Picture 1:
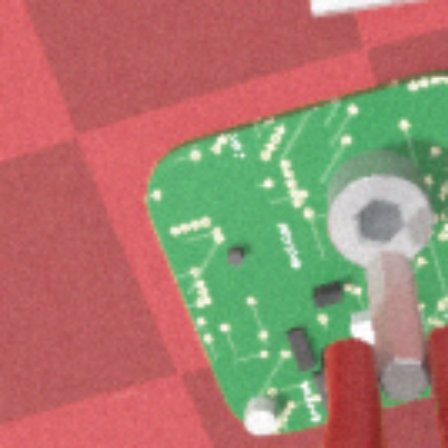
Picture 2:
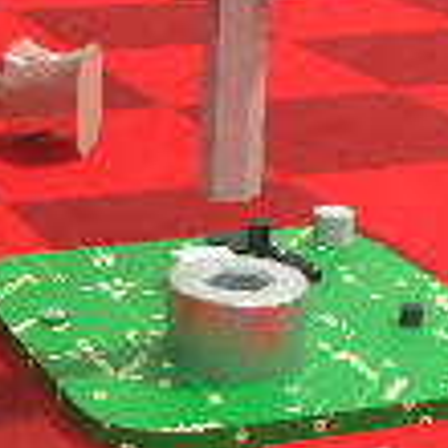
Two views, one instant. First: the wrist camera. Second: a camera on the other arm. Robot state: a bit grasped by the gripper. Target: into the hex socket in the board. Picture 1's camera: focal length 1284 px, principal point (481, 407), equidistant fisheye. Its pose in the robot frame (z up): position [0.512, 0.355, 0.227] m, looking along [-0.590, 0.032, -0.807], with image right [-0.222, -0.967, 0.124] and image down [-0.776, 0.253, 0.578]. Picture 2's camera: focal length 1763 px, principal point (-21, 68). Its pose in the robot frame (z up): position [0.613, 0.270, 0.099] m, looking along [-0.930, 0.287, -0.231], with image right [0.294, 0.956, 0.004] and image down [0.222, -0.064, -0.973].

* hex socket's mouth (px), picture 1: (380, 223)
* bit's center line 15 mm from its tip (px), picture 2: (232, 90)
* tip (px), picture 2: (228, 194)
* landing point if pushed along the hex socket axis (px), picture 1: (386, 240)
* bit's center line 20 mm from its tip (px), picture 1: (397, 327)
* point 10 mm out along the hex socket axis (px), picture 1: (384, 249)
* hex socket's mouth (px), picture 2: (237, 277)
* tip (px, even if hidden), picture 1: (389, 269)
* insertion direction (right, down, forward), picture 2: [0.00, 0.97, 0.23]
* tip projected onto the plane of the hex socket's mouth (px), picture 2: (225, 269)

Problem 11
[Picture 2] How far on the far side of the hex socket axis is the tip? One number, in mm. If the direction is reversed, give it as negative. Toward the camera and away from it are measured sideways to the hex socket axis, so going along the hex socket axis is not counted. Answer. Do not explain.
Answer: 3.3

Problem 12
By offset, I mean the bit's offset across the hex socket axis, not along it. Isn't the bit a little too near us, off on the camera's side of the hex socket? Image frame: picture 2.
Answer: No
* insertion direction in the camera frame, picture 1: [-0.12, -0.58, 0.81]
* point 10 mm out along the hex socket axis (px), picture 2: (239, 209)

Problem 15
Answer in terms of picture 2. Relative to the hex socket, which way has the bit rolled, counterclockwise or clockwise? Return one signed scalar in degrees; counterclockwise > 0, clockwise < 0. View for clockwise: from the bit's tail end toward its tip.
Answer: 6

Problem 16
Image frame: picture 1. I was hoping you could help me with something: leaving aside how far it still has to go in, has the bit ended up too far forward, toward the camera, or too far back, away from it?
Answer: back
